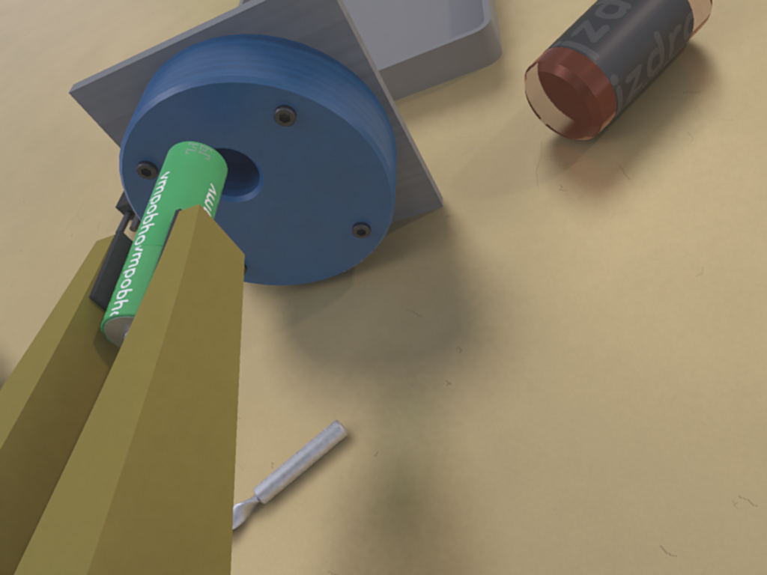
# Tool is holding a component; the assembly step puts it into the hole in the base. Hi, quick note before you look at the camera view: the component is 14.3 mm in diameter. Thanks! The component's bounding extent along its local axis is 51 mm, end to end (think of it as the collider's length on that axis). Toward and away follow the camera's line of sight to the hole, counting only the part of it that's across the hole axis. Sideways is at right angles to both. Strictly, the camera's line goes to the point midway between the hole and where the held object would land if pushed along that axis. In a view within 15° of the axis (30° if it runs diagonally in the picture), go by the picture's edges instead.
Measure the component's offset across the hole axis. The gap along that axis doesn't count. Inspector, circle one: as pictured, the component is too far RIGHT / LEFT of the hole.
Left
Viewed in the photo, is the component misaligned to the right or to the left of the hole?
Left
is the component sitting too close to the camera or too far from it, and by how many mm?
too close to the camera, 11.6 mm
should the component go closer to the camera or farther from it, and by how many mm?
farther from the camera, 11.6 mm
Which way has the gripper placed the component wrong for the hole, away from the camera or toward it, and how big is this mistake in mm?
Toward the camera, 11.6 mm.
